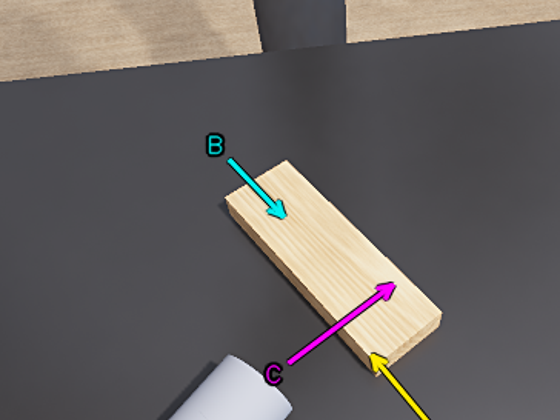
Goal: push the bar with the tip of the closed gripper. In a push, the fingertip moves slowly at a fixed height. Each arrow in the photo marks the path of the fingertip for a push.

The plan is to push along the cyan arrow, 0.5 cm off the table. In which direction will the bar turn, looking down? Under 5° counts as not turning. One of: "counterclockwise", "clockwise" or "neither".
neither
